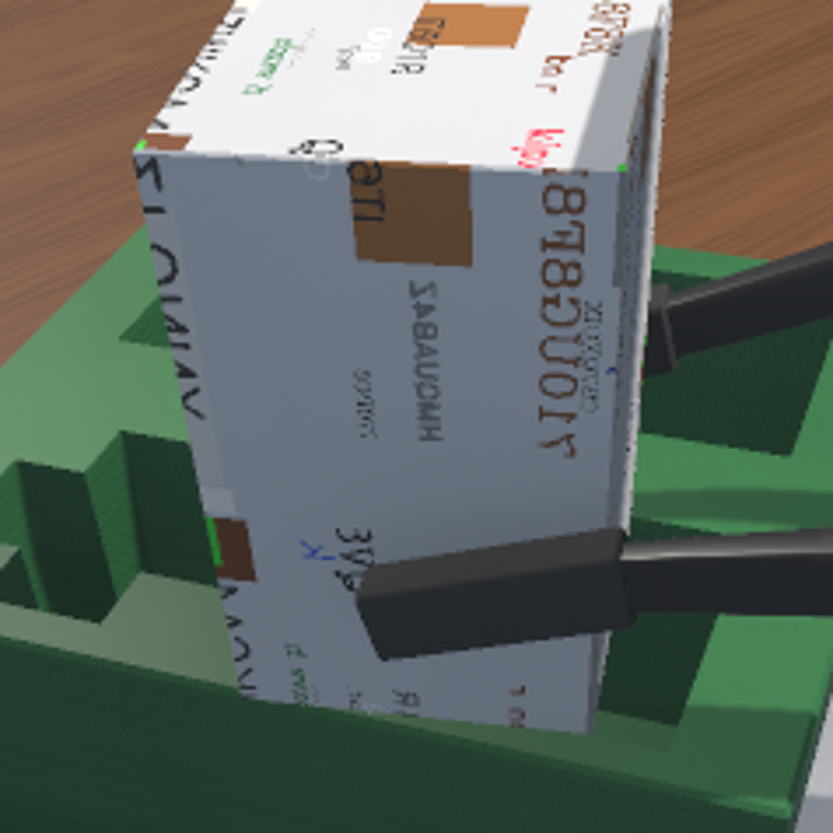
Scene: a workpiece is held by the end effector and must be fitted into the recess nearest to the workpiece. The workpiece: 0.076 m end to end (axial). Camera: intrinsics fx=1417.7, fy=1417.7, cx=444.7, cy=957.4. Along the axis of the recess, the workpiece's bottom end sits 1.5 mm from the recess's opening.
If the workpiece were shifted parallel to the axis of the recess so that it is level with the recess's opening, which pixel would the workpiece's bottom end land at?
(447, 611)

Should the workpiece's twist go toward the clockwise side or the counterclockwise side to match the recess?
clockwise

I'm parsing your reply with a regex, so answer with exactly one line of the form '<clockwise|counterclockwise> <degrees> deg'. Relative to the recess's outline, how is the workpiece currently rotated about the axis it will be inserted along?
counterclockwise 9 deg

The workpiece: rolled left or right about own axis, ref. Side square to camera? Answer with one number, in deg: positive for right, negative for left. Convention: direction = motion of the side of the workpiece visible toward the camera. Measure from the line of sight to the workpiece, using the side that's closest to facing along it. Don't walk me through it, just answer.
-12

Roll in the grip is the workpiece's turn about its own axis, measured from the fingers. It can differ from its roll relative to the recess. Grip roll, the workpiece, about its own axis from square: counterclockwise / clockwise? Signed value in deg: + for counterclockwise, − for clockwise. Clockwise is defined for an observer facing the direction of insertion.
0

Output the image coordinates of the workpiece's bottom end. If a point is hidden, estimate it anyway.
(446, 602)

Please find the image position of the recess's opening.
(544, 605)

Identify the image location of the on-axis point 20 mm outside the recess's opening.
(548, 493)

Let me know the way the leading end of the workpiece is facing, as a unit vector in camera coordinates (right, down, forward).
[0.04, 0.60, 0.80]
